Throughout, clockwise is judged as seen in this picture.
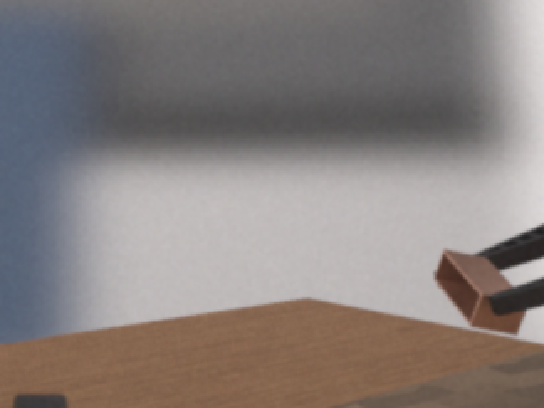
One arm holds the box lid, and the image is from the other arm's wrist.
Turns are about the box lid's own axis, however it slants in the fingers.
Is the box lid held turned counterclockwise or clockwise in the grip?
Clockwise
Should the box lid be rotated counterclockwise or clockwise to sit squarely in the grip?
Counterclockwise
